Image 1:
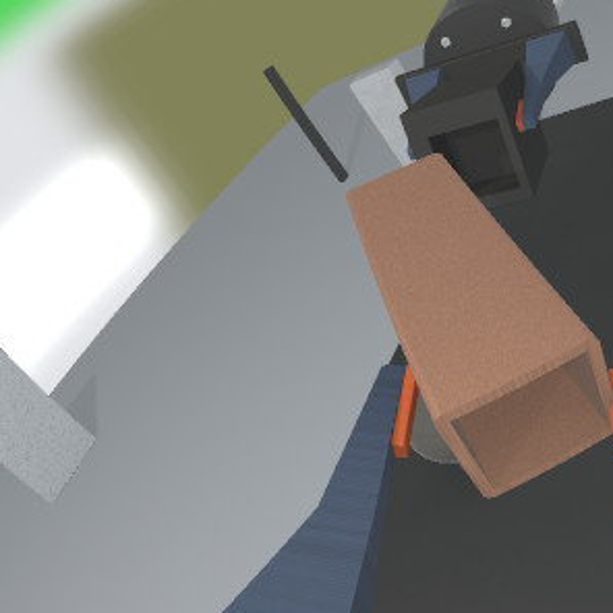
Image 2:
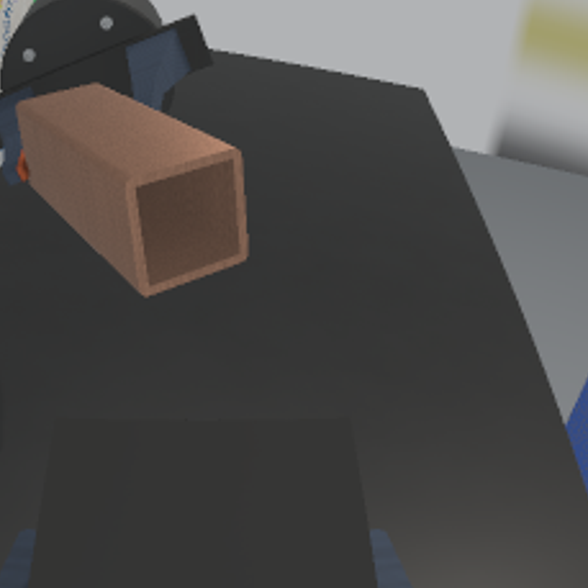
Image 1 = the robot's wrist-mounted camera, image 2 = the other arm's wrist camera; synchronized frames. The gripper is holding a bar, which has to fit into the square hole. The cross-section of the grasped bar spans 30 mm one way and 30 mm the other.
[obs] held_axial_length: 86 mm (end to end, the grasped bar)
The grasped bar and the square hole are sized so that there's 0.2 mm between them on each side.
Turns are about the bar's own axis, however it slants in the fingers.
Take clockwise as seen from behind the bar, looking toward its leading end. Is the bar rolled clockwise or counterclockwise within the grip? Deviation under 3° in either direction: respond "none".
counterclockwise
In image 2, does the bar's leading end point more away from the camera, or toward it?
toward
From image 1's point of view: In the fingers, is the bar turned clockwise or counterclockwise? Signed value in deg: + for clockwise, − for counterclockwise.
-17
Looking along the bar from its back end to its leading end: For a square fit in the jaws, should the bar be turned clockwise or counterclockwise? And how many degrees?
17° clockwise
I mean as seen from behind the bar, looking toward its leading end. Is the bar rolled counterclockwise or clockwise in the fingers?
counterclockwise
